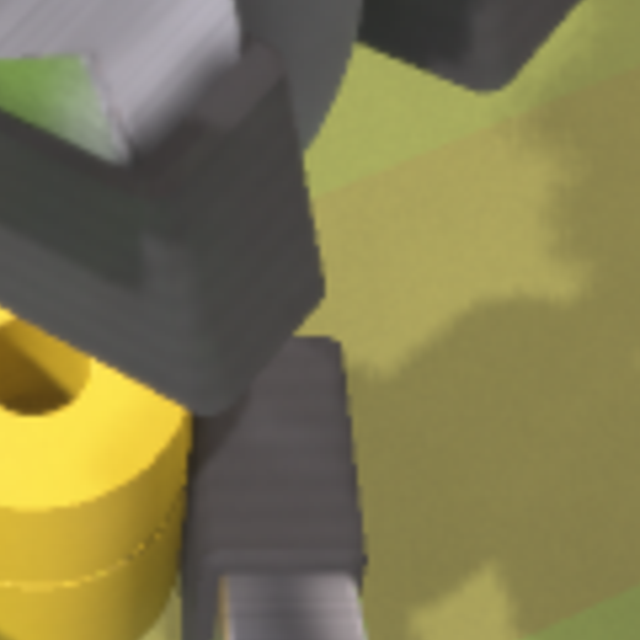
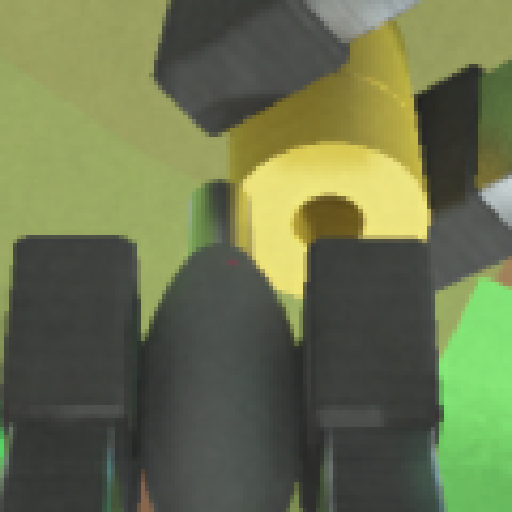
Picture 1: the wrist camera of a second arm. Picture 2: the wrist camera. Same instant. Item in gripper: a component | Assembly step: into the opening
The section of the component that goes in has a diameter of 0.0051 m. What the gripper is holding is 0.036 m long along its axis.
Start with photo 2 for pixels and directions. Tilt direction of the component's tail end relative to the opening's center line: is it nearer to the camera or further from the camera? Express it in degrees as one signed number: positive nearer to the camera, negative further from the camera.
0

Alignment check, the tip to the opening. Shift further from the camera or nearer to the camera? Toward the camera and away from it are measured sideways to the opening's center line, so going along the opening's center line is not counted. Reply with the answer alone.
further

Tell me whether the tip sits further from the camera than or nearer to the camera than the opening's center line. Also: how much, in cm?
nearer, 0.42 cm

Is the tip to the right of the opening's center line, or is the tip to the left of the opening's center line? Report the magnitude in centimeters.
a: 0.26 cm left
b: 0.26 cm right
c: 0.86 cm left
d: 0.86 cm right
c

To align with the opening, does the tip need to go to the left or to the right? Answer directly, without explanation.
right
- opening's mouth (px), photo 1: (33, 363)
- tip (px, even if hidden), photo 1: (199, 264)
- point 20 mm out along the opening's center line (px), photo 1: (21, 143)
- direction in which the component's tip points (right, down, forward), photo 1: [0.04, 0.48, 0.87]
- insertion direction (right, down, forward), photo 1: [0.04, 0.49, 0.87]
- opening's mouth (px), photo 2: (328, 223)
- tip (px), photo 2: (219, 203)
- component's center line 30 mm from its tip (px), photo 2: (220, 481)
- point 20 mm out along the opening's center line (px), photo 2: (340, 396)
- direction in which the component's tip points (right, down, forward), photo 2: [0.02, -0.66, 0.75]
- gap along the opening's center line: 0.21 cm
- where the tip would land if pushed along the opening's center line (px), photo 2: (219, 186)
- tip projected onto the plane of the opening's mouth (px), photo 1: (198, 284)

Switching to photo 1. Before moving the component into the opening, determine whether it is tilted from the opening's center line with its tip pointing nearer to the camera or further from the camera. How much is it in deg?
0°
